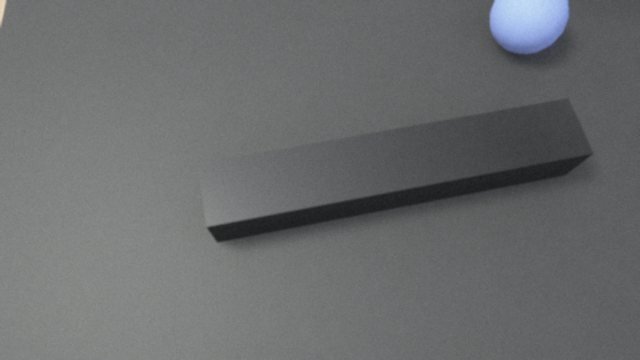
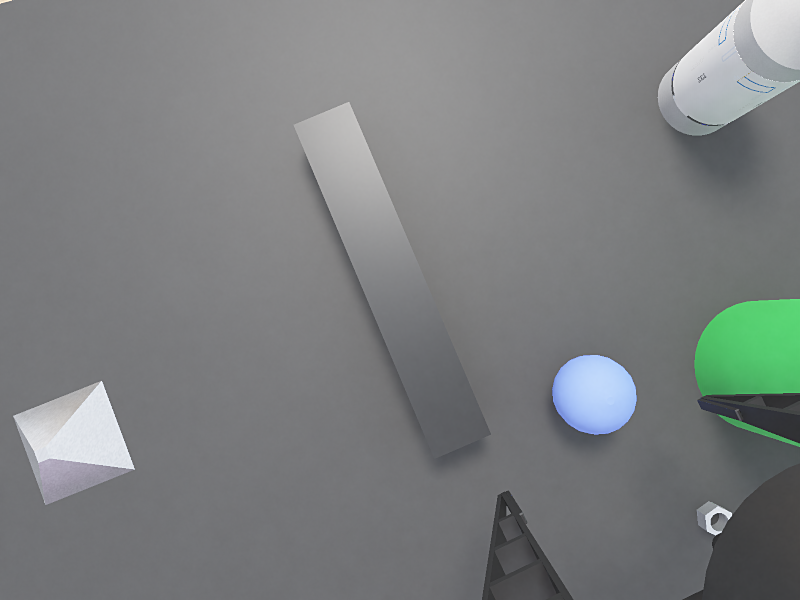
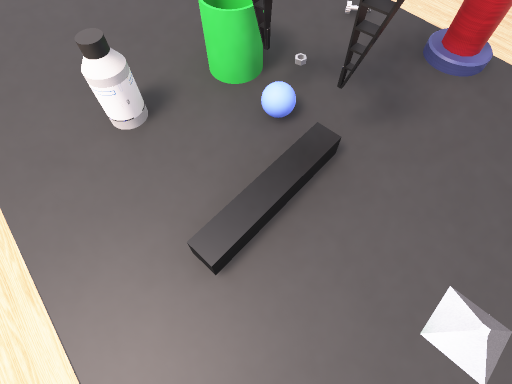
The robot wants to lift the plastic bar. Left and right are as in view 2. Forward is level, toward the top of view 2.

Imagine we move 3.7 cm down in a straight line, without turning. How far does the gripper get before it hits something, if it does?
All the way
